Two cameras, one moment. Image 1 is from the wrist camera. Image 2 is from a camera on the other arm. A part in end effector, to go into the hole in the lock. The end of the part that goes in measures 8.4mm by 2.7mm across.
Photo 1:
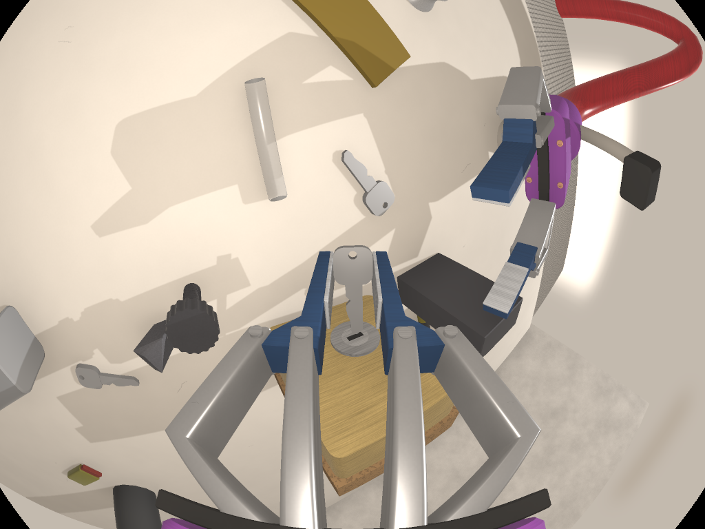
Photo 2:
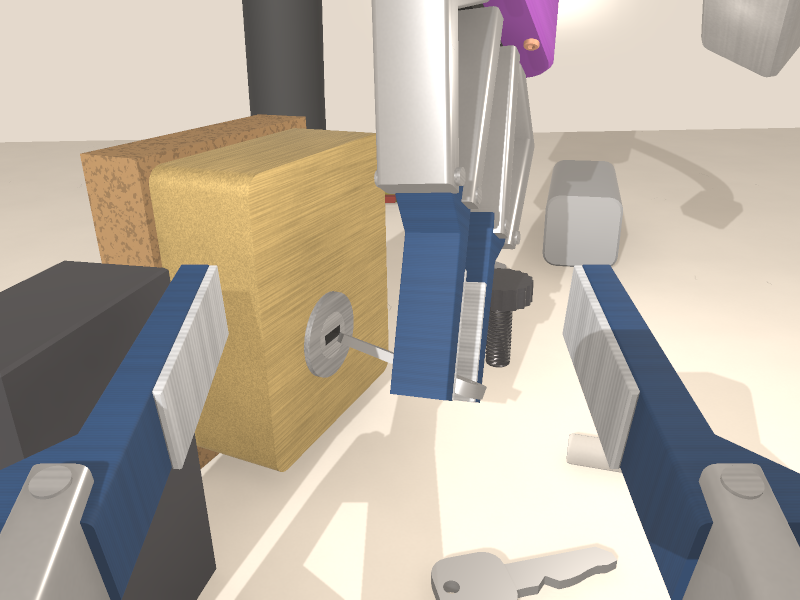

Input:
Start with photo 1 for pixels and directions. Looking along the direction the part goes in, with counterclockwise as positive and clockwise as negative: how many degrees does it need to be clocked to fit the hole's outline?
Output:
31°

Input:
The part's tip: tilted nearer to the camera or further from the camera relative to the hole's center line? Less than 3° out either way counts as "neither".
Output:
Nearer

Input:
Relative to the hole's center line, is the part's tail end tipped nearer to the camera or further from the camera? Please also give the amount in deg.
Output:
9° further

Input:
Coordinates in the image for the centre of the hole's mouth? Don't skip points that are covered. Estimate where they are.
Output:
(355, 336)

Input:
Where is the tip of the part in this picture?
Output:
(354, 332)

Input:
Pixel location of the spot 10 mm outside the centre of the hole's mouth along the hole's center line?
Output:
(355, 322)

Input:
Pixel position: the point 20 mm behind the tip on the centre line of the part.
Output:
(353, 298)

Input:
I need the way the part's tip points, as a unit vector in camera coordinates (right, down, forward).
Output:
[0.03, 0.95, 0.32]

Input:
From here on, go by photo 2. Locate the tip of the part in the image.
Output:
(340, 337)

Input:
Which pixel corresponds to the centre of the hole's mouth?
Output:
(332, 335)

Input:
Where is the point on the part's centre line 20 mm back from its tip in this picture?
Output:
(397, 359)

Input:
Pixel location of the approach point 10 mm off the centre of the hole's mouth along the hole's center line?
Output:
(361, 340)

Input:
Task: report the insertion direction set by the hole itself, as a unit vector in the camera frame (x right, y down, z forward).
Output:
[-0.90, -0.15, 0.40]

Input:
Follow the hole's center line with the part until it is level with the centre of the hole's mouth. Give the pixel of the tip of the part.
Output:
(332, 335)

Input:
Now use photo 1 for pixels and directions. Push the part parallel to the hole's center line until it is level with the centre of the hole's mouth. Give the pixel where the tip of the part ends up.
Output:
(354, 336)
